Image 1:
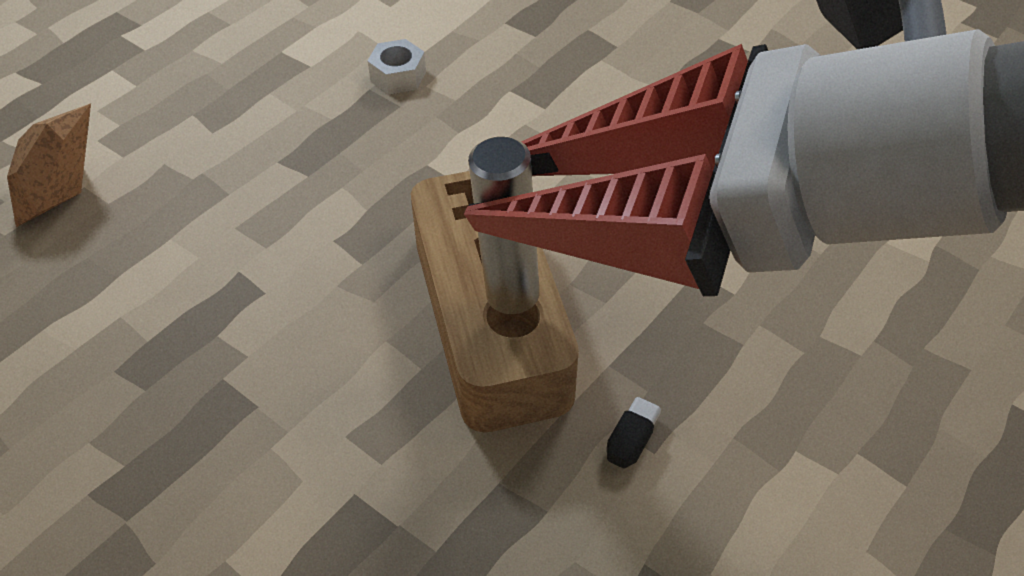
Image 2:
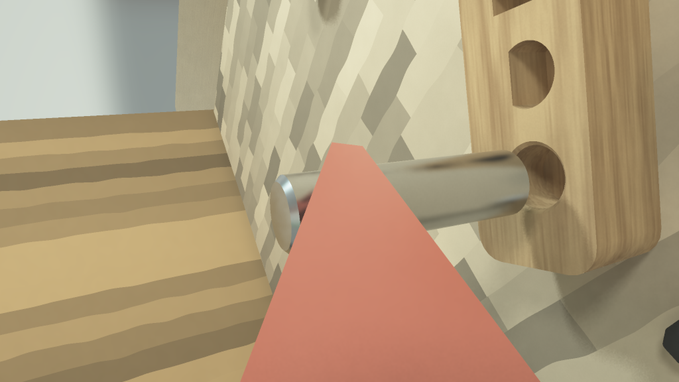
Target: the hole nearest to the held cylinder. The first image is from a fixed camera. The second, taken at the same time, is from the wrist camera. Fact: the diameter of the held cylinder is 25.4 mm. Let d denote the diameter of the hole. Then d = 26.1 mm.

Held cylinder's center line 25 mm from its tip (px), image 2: (455, 190)

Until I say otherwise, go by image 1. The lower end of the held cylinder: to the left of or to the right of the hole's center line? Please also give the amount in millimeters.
0.0 mm
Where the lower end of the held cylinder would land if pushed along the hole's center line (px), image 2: (533, 177)
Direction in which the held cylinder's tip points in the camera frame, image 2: [0.91, -0.12, 0.40]
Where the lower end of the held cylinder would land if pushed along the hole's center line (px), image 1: (513, 313)
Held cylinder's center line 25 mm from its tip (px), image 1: (509, 261)
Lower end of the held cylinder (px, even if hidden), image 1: (513, 295)
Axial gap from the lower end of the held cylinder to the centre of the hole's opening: 14.3 mm
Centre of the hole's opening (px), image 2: (533, 177)

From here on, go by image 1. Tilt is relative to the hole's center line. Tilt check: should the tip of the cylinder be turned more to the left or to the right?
left

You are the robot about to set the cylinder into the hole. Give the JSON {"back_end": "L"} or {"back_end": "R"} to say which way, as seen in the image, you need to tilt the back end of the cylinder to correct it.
{"back_end": "R"}
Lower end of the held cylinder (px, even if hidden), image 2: (507, 182)

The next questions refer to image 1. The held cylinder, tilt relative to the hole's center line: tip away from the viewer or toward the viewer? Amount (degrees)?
0°
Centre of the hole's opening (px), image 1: (513, 313)

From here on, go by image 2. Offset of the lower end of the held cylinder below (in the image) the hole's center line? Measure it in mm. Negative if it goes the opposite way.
0.0

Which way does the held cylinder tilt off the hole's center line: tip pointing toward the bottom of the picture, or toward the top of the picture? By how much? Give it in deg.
1° down
